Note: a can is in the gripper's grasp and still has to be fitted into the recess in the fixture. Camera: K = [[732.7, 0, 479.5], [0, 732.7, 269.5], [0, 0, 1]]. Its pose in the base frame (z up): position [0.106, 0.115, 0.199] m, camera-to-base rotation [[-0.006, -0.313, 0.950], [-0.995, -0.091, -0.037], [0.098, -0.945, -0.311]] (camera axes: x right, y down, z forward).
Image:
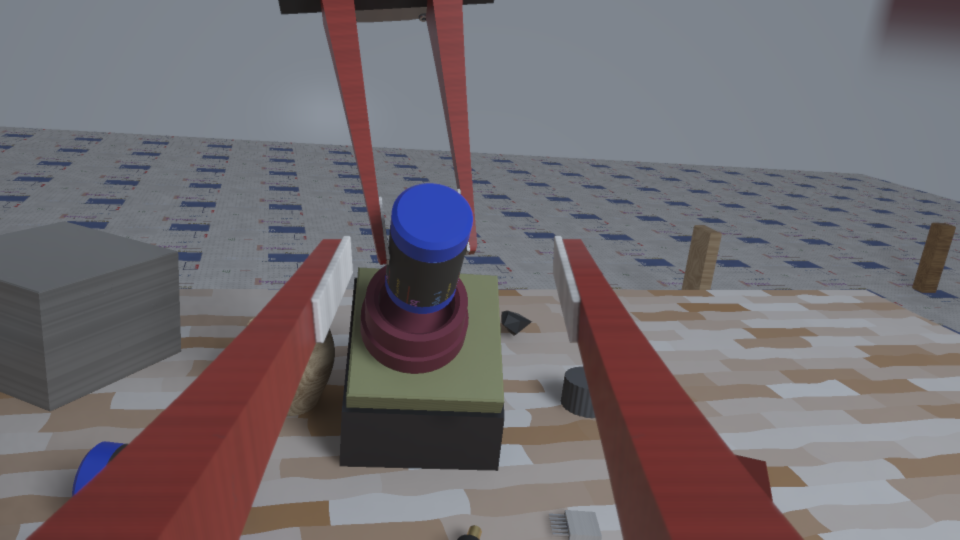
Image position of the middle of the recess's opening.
(417, 297)
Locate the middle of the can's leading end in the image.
(420, 284)
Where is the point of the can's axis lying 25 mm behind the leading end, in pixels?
(425, 254)
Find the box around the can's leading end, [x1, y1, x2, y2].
[389, 258, 450, 311]
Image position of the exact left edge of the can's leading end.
(390, 280)
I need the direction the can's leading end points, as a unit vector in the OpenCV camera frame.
[-0.15, 0.52, 0.84]
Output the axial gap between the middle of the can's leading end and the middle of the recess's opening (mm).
14.1
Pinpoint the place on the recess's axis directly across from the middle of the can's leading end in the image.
(419, 279)
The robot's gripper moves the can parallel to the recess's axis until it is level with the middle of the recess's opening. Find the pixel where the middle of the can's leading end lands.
(418, 303)
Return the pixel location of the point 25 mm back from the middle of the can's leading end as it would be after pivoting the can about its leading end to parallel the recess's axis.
(425, 248)
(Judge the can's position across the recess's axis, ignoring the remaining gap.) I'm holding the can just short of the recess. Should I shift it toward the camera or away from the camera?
I should shift it away from the camera.
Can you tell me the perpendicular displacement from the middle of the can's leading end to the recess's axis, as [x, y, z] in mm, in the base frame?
[2.4, 0.7, 1.7]
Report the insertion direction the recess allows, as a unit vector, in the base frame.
[0.56, 0.05, -0.83]
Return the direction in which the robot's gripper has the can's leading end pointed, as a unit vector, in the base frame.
[0.64, 0.08, -0.76]
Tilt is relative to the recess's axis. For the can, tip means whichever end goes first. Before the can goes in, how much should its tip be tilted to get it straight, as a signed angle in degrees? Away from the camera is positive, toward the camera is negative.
-6.0°
